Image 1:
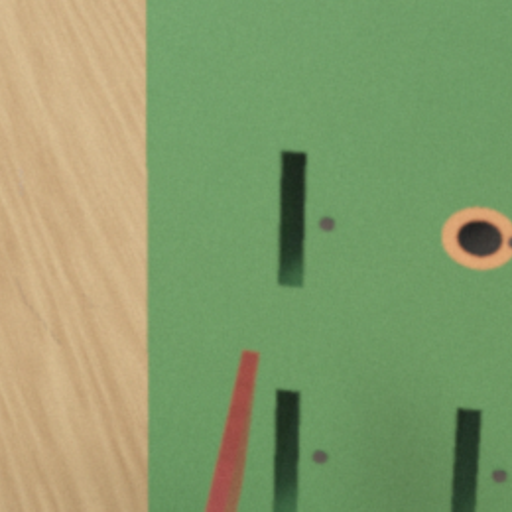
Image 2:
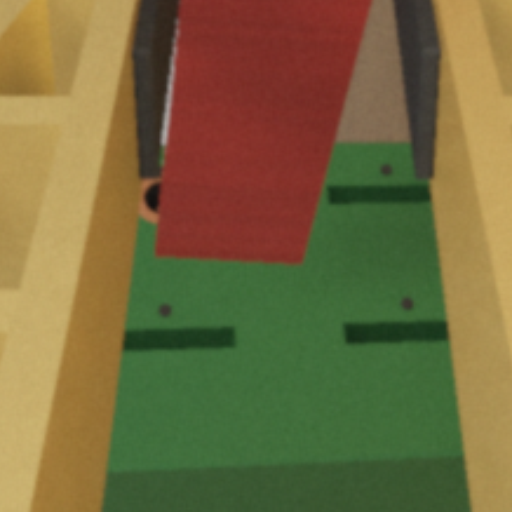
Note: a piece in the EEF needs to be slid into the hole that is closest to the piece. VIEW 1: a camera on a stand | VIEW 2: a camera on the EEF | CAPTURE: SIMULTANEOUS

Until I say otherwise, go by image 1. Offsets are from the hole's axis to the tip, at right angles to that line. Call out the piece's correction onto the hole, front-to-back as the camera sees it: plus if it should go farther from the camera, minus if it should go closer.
-7 mm
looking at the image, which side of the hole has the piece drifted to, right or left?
left
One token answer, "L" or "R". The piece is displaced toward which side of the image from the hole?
L
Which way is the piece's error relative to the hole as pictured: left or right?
Left
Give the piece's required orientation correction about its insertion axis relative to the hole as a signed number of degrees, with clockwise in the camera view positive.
-5°
